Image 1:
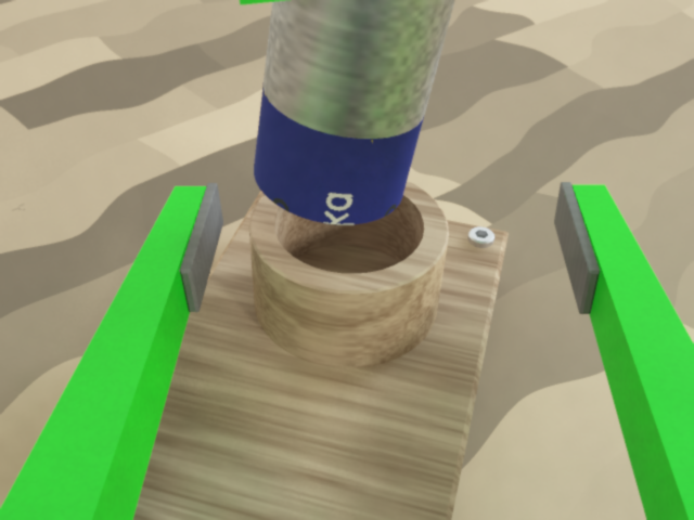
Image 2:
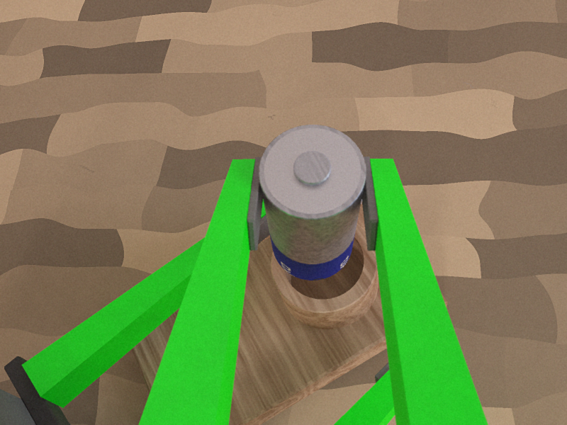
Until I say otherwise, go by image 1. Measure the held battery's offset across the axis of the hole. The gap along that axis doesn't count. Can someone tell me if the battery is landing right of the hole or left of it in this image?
It's landing left of it.

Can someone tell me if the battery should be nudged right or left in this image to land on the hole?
It should be nudged right.

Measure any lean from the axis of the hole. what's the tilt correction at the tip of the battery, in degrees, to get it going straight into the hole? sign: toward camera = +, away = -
-2°

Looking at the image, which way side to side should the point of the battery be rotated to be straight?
Right

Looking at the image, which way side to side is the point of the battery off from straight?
Left
